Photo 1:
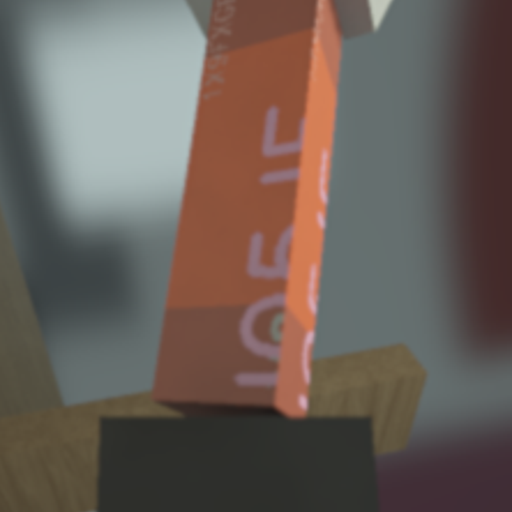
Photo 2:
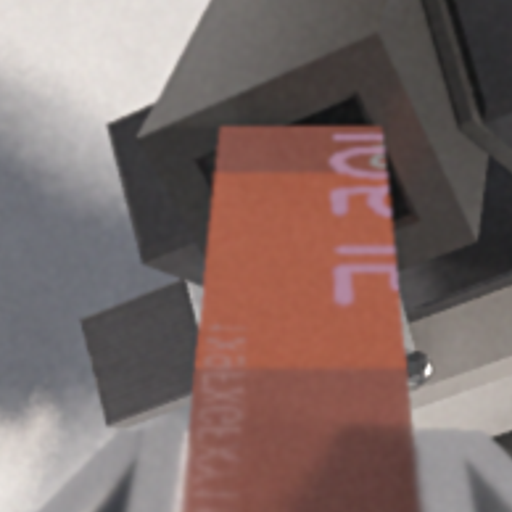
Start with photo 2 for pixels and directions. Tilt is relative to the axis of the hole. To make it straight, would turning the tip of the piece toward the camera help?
Yes

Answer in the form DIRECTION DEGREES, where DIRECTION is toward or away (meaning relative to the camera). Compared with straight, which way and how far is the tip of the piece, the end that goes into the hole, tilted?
away 4

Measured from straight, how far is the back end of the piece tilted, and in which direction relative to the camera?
4°, toward the camera

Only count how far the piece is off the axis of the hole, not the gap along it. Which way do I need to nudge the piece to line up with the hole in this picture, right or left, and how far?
Right, 0.7 mm

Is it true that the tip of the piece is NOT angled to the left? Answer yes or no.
no

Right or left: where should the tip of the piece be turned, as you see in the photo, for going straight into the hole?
right

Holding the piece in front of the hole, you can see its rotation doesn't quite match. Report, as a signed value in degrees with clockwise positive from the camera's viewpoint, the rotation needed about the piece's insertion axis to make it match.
-27 degrees

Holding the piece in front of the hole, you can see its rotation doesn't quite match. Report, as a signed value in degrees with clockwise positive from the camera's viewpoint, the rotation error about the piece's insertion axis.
+27 degrees

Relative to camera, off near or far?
Near

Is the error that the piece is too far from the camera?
No
